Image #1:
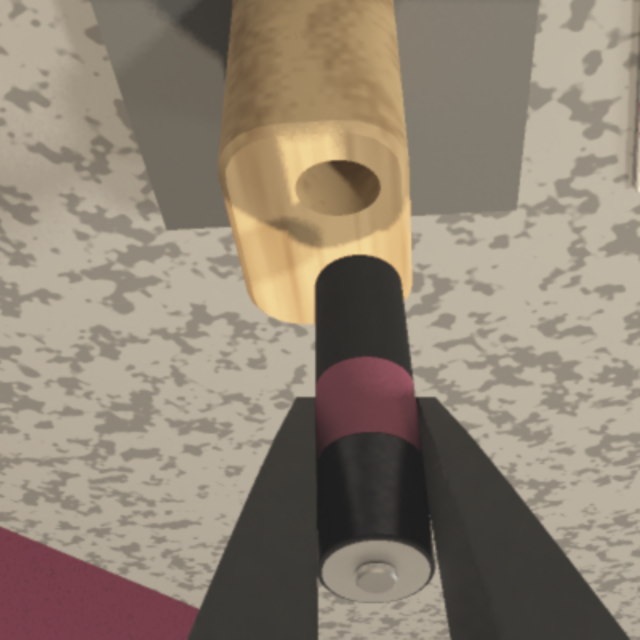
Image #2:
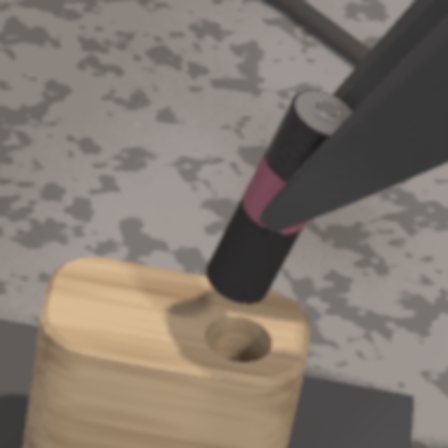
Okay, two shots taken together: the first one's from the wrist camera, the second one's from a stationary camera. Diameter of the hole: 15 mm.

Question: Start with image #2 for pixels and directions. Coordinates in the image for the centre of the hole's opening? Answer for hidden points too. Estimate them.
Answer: [238, 339]
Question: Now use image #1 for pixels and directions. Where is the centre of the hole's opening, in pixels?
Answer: [337, 188]
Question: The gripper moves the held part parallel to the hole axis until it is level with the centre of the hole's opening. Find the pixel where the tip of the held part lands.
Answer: [354, 198]
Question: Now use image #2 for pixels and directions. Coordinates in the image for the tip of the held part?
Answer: [236, 281]
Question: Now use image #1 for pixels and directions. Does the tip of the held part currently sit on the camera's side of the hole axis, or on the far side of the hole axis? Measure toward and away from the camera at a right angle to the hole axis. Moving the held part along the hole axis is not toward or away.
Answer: Far side
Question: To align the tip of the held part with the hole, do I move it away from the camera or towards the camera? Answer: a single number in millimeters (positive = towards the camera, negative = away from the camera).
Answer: 2.9
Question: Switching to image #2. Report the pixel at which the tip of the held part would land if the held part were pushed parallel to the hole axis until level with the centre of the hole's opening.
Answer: [223, 344]
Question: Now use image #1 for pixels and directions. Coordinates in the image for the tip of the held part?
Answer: [358, 286]
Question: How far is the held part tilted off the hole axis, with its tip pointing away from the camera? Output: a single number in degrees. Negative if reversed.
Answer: 13
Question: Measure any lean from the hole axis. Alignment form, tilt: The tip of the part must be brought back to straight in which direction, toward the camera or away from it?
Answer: The tip must be brought back 13° toward the camera.
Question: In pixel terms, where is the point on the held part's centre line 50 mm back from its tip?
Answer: [376, 572]
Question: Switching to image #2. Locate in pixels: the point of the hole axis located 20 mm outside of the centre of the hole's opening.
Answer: [252, 270]
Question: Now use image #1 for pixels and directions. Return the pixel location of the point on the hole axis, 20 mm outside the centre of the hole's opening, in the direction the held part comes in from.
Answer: [340, 283]
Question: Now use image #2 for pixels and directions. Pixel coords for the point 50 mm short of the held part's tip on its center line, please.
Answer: [325, 112]
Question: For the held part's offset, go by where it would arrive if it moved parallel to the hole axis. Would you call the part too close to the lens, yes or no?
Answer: Yes
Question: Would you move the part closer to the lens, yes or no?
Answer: No
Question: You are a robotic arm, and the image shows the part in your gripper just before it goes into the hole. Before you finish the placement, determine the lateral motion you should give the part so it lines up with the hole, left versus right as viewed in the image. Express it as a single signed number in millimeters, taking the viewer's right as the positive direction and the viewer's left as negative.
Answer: +2.9 mm
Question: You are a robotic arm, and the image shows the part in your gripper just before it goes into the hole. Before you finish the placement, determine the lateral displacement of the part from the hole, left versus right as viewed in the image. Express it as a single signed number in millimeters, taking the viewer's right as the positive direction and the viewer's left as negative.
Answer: -2.9 mm
